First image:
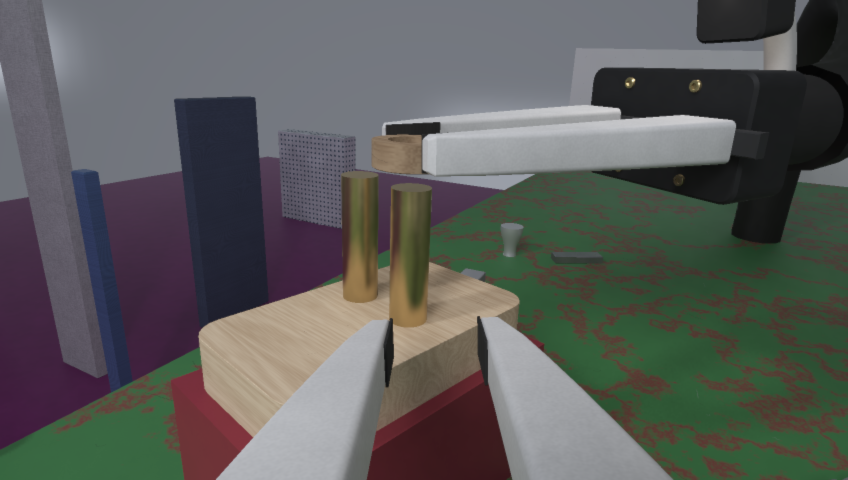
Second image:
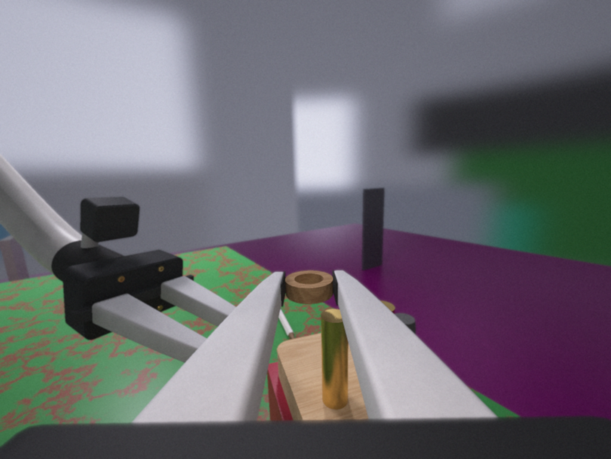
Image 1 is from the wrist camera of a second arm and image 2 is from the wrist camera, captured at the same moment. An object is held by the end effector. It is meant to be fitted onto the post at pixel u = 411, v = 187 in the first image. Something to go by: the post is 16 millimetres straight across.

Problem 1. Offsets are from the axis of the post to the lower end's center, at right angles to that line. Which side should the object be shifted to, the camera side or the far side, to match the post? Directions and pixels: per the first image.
The far side, 16 mm.

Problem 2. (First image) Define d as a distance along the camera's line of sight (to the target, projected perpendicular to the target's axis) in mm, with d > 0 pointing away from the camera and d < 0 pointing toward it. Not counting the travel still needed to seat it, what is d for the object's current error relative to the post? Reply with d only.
-16

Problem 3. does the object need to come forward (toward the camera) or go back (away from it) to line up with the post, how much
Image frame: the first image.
back, 16 mm
